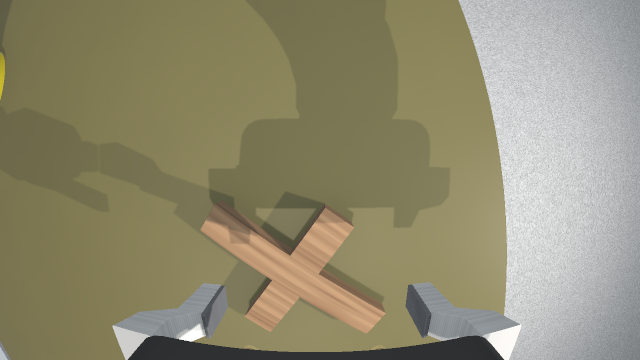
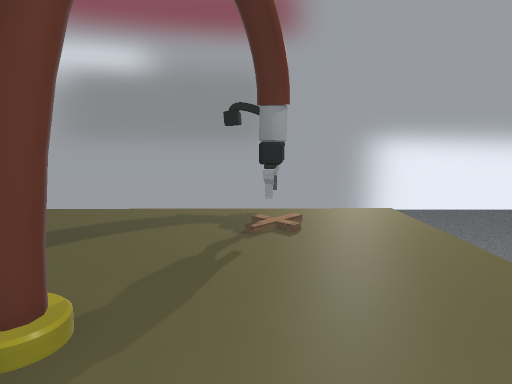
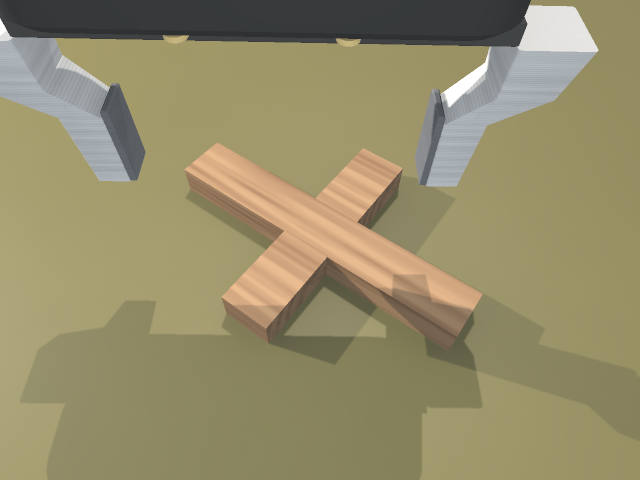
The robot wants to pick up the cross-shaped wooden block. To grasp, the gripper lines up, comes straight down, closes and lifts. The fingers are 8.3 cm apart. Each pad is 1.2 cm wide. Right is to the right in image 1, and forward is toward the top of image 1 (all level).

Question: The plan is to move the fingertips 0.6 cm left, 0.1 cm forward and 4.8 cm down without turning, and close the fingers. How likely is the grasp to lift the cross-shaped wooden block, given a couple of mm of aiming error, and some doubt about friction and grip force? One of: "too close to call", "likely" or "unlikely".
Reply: too close to call
